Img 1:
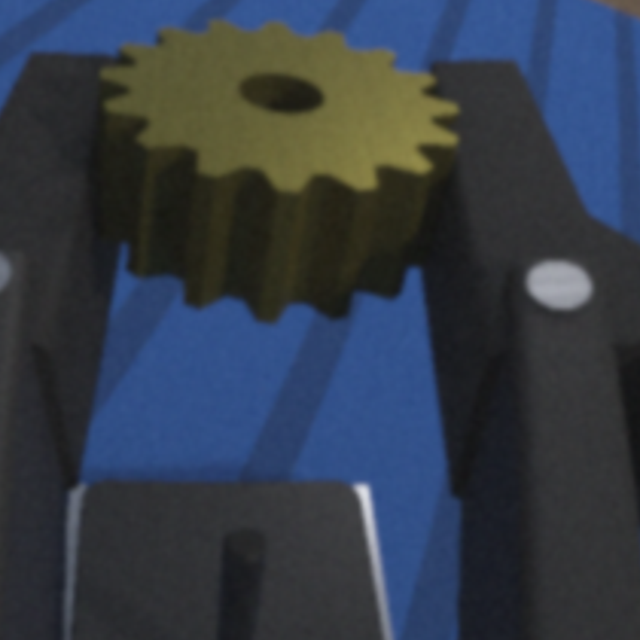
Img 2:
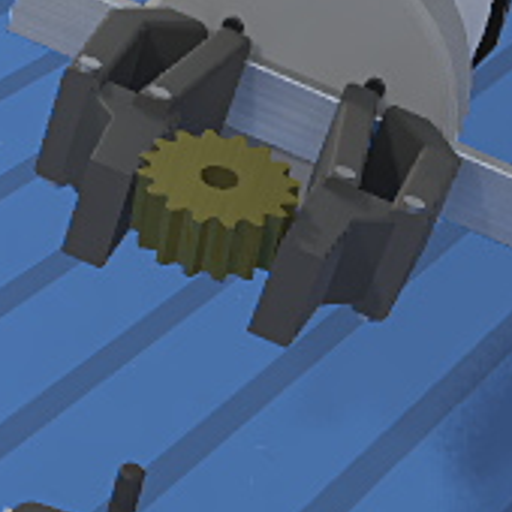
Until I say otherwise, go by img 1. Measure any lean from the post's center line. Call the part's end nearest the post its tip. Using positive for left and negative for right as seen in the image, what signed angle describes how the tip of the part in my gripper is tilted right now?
3°

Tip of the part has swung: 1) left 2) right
1

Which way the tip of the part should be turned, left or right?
It should be turned to the right.

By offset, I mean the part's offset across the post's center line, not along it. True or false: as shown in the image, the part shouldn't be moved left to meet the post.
True

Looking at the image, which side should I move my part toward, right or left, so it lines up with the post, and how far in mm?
Right, 1.2 mm

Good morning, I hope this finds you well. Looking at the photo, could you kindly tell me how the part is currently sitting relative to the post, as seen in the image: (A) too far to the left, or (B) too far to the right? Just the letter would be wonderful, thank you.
A

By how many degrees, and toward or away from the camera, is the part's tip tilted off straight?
6 degrees, toward the camera.

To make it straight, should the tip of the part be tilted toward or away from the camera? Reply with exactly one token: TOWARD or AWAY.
AWAY

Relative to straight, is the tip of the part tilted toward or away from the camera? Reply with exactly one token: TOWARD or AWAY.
TOWARD

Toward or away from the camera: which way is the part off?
Toward the camera

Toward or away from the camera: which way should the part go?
Away from the camera
